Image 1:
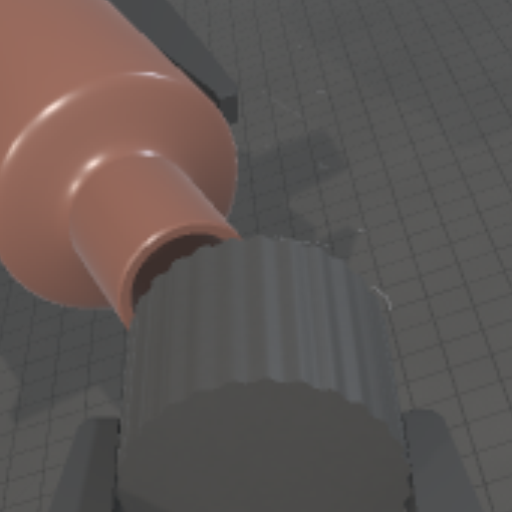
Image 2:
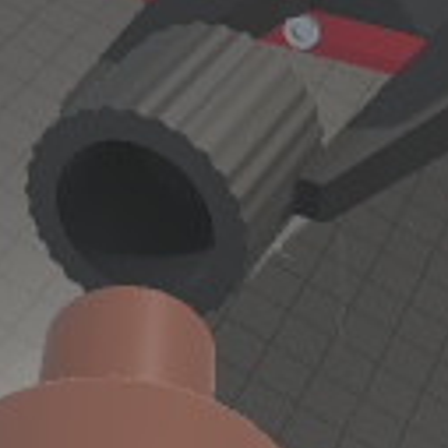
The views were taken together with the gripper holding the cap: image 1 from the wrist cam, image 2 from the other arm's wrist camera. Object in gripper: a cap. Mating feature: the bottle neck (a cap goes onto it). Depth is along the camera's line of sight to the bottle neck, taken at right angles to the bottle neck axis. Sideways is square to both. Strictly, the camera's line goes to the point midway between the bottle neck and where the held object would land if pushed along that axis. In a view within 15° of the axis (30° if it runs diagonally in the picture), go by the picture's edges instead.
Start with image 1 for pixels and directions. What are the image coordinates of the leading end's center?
[257, 344]
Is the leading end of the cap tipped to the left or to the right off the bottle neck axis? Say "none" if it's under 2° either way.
right
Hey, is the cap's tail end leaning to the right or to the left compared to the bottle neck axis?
left
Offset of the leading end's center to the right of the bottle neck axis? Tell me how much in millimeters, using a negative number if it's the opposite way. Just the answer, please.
+2
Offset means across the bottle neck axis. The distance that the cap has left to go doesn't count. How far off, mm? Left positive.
-2 mm
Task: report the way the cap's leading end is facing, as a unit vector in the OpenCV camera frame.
[-0.01, -0.54, 0.84]
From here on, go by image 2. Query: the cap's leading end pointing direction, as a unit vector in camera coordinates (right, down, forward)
[-0.50, 0.55, -0.67]
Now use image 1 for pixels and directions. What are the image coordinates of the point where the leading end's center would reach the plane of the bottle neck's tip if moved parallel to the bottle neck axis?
[191, 260]
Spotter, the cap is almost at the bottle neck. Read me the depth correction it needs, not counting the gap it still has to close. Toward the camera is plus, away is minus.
-2 mm
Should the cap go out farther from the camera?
Yes
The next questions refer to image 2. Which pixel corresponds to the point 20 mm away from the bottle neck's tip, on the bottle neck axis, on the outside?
[142, 201]
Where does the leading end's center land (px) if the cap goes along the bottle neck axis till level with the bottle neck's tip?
[122, 325]
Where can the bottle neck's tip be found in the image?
[129, 351]
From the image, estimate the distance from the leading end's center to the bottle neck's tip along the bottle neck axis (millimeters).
14
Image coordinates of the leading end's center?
[133, 219]
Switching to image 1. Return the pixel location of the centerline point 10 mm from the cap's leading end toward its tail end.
[261, 427]
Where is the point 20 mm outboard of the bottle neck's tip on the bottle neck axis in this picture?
[286, 416]
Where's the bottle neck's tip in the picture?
[186, 286]
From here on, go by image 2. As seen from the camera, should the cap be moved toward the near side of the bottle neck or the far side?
far
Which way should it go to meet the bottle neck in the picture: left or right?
Right
